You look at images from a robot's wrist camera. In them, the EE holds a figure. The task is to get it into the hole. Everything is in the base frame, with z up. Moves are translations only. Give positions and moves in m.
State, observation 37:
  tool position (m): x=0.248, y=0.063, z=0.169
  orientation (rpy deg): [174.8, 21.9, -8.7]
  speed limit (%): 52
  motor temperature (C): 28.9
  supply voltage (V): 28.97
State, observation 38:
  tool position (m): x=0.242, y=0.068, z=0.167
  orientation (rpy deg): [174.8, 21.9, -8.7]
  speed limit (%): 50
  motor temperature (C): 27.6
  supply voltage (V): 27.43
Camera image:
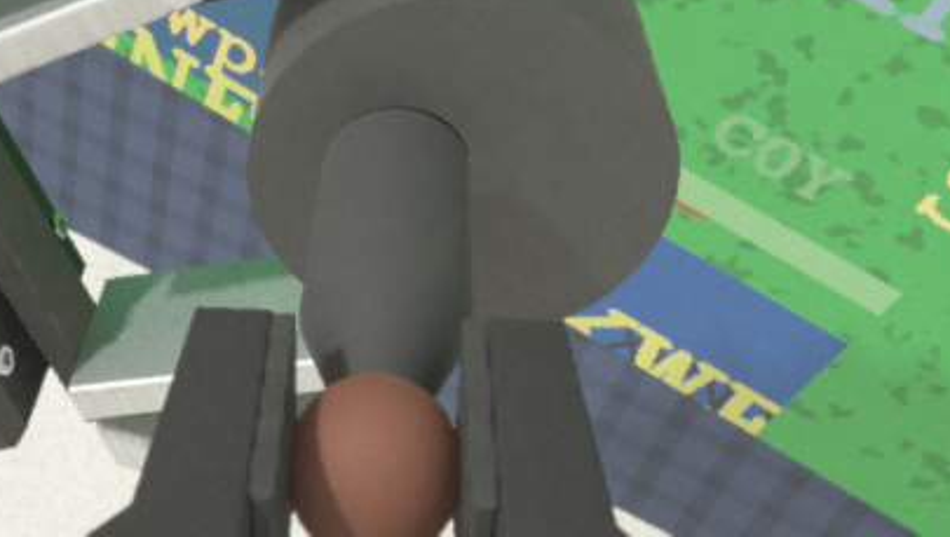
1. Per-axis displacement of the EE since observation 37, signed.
x=-0.006, y=0.005, z=-0.002
